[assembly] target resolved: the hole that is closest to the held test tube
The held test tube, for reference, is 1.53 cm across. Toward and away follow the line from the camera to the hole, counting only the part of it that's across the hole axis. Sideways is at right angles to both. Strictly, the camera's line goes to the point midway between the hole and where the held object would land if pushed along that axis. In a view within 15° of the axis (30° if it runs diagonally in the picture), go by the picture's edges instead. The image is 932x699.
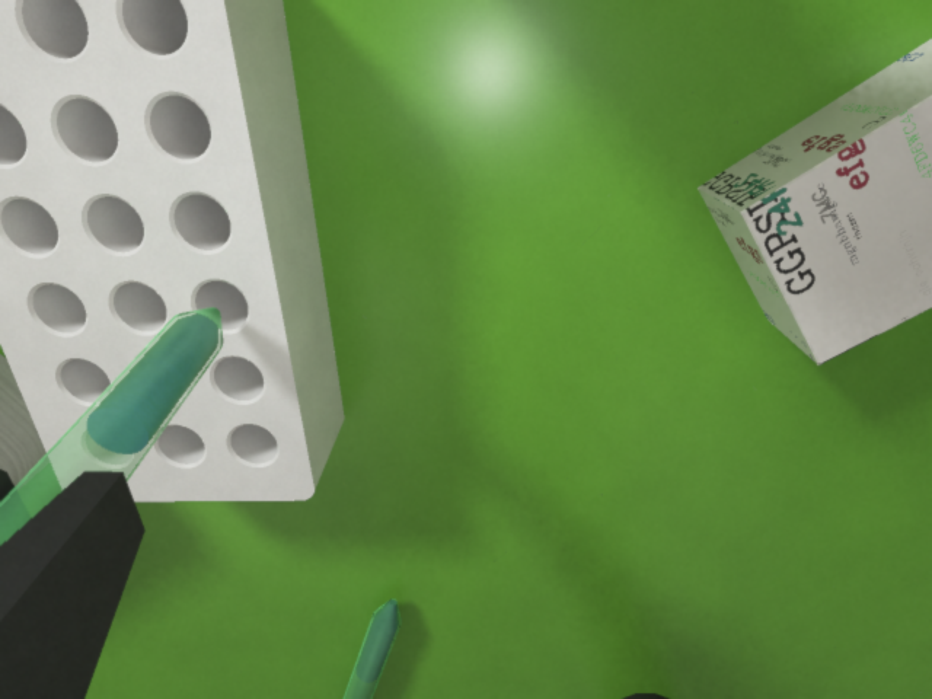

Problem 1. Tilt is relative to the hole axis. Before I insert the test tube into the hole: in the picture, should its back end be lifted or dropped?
Lifted

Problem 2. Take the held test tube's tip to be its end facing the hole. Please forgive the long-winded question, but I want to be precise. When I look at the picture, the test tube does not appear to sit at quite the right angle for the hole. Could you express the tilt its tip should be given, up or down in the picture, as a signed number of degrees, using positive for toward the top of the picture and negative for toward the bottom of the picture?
-5°
